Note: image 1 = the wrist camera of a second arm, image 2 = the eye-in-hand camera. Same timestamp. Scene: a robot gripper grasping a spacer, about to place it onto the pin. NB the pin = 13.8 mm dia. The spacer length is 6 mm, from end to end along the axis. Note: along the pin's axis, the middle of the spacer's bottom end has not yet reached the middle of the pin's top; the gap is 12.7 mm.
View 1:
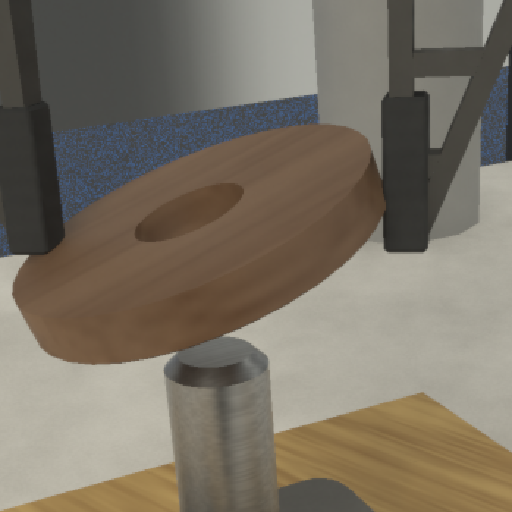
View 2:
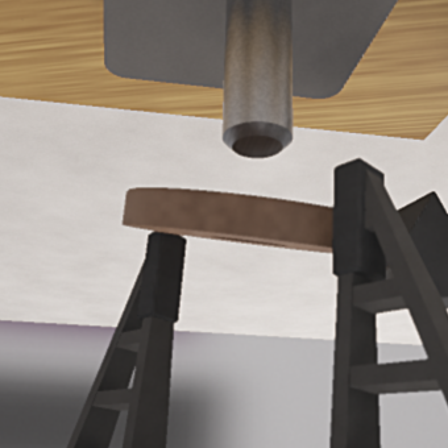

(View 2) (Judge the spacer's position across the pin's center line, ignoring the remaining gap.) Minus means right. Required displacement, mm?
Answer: -0.6 mm

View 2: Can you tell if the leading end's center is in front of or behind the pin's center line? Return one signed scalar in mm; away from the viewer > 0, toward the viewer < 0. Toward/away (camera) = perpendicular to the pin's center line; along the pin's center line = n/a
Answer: -0.7

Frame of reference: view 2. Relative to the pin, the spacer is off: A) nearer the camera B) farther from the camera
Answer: A

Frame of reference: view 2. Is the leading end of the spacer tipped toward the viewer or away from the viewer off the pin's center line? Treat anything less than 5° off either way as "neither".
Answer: Toward

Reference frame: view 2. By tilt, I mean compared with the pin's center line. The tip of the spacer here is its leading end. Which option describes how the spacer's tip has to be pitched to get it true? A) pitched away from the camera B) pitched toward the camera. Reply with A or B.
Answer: A

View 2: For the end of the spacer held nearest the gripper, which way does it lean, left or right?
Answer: left

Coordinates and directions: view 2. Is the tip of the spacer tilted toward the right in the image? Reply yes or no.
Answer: yes
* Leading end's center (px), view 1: (208,256)
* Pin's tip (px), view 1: (215,351)
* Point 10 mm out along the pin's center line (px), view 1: (208,279)
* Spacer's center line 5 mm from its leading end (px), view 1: (193,221)
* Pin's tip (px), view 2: (257,147)
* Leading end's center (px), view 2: (253,207)
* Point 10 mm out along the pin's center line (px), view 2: (256,195)
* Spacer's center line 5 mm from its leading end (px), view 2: (249,233)
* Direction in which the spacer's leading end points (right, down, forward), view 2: [0.13, -0.99, 0.02]
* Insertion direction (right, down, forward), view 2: [0.03, -0.95, 0.32]
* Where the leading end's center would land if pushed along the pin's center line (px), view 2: (254,145)
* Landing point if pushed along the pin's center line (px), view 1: (217,348)

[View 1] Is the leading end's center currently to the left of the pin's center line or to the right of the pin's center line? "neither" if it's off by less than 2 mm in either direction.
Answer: neither

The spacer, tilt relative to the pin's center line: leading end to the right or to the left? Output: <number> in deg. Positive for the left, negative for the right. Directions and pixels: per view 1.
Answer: -18

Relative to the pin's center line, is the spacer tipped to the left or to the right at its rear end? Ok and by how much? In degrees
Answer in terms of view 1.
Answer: Left, 18°
